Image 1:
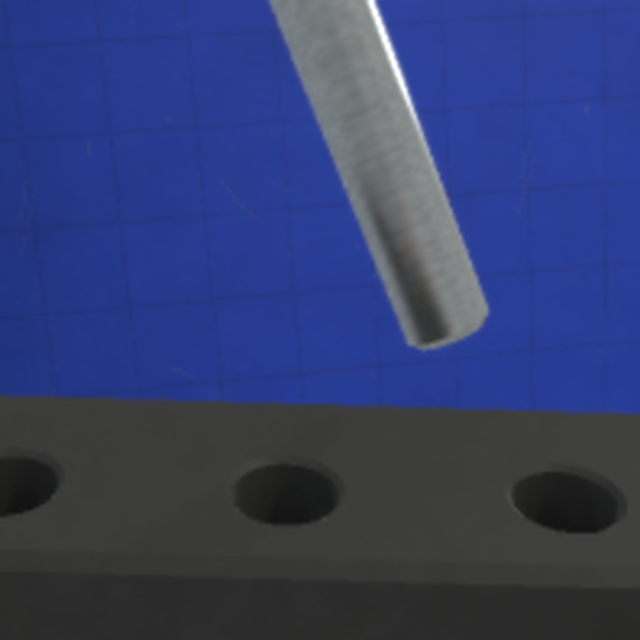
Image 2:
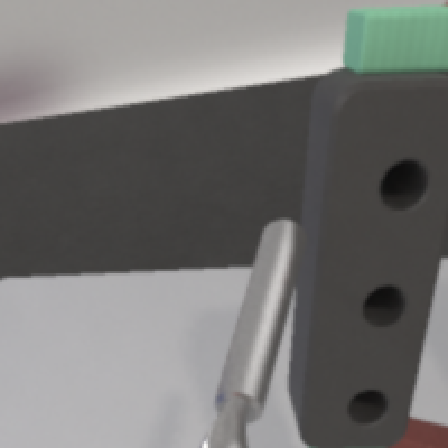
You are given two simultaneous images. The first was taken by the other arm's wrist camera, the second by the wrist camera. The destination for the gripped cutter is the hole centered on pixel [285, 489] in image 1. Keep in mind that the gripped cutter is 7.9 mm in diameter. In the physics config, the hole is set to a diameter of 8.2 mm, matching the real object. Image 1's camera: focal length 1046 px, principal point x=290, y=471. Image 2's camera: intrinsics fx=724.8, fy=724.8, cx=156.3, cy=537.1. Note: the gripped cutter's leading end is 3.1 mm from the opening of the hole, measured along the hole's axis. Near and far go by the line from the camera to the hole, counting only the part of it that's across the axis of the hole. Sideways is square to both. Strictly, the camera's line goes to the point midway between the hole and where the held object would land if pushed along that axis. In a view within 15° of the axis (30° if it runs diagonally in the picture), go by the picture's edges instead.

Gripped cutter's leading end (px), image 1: x=450, y=334
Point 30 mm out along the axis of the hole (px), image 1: x=297, y=85
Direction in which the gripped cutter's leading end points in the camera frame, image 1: [0.40, 0.87, 0.29]
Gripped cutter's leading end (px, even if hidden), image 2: x=285, y=235
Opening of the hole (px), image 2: x=384, y=307
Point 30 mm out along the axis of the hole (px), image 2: x=425, y=375
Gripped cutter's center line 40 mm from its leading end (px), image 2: x=236, y=413
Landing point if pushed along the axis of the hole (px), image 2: x=283, y=230
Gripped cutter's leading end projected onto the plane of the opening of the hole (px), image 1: x=446, y=365
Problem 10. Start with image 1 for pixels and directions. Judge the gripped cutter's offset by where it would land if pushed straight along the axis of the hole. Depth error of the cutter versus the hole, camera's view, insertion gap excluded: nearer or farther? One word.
farther
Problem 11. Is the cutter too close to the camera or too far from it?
Too far
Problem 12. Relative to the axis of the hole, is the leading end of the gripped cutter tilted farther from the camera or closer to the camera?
Closer
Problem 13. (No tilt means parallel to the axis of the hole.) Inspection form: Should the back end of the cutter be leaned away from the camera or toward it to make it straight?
The back end should be leaned 14° toward the camera.
